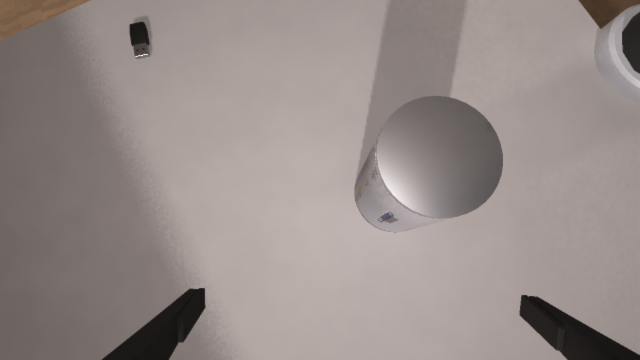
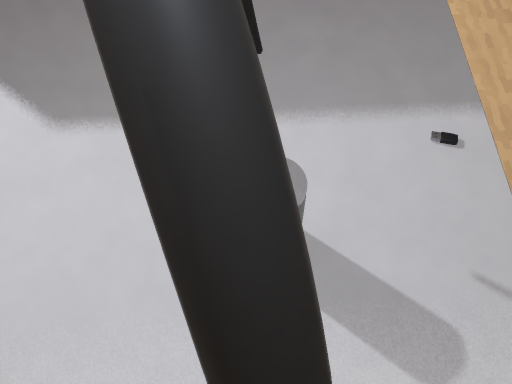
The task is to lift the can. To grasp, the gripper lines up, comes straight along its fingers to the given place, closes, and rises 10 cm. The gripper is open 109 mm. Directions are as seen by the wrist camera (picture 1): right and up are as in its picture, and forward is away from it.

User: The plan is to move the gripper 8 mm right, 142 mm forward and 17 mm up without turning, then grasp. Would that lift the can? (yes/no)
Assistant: no

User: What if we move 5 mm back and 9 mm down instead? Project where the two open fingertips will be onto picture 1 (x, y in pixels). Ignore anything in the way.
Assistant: (201, 328) and (527, 335)

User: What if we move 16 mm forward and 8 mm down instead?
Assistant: (218, 304) and (496, 310)

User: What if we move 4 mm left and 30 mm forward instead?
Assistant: (216, 275) and (471, 281)

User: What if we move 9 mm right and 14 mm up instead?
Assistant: (232, 257) and (546, 264)
